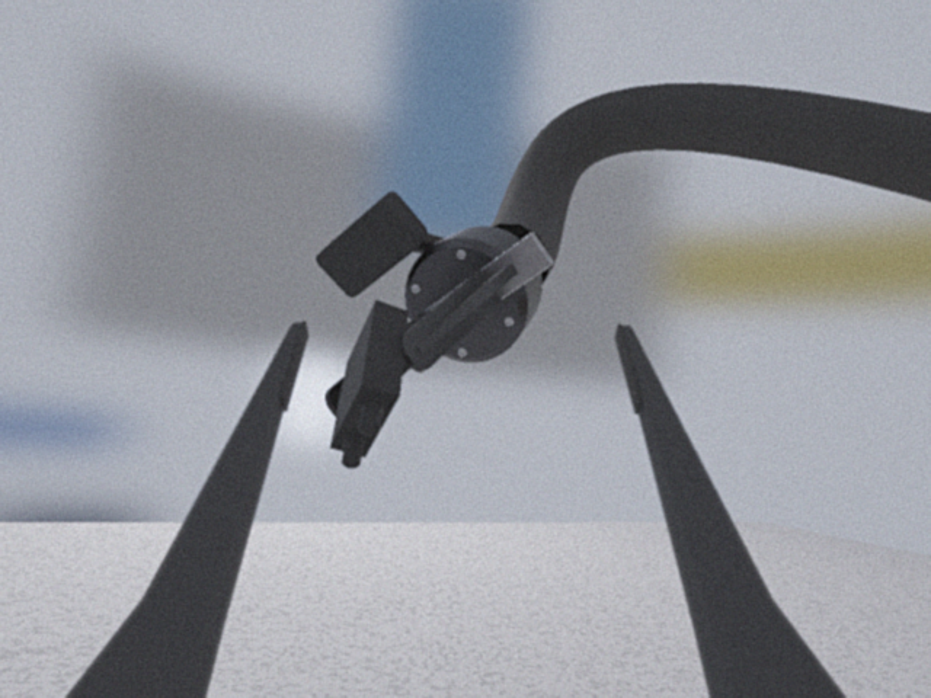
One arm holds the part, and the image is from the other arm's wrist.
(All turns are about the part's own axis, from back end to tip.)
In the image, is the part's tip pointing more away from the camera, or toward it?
toward
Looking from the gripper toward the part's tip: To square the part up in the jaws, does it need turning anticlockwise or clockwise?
anticlockwise
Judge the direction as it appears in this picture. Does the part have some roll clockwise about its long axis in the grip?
no
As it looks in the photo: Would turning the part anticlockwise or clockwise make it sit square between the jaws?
clockwise
